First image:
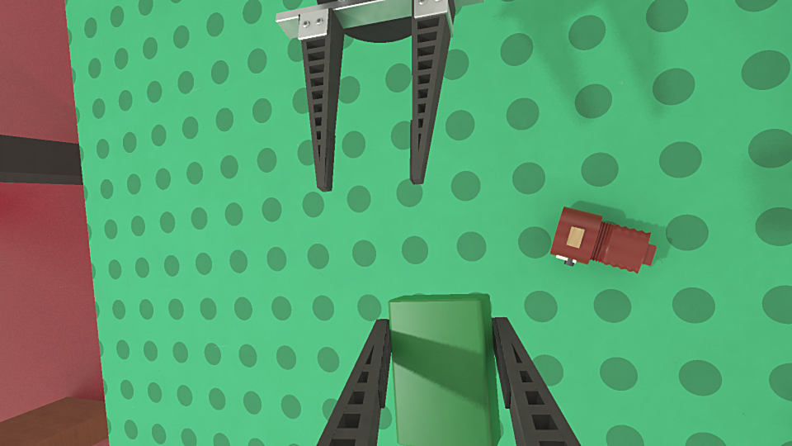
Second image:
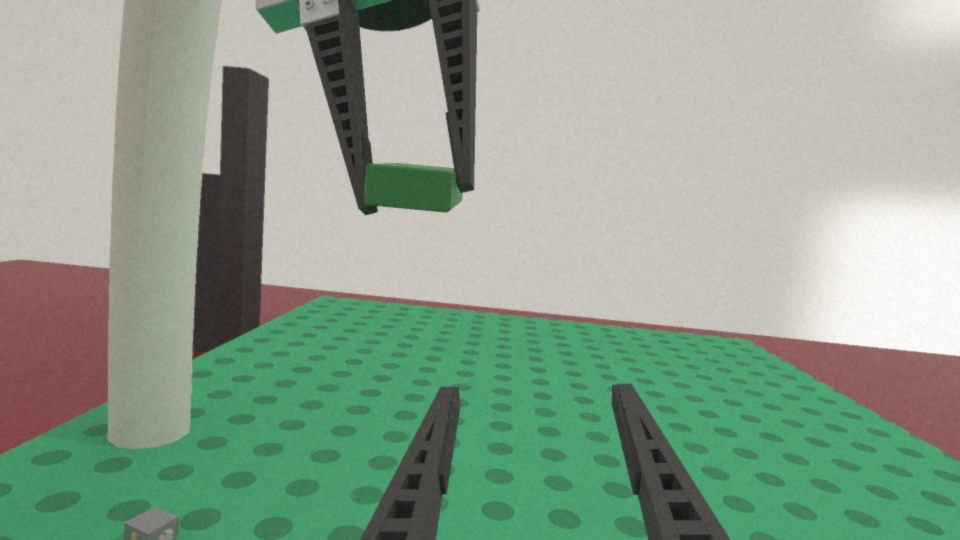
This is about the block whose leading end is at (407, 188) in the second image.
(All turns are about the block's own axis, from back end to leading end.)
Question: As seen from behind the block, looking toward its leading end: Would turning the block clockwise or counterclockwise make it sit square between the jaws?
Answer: clockwise
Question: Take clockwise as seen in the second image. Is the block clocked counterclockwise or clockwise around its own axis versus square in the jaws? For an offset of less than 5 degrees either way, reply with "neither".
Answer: clockwise
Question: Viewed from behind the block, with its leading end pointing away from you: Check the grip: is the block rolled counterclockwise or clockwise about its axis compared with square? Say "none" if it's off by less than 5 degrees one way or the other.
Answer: counterclockwise
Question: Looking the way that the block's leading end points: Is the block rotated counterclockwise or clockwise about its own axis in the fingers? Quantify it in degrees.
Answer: counterclockwise, 18 degrees
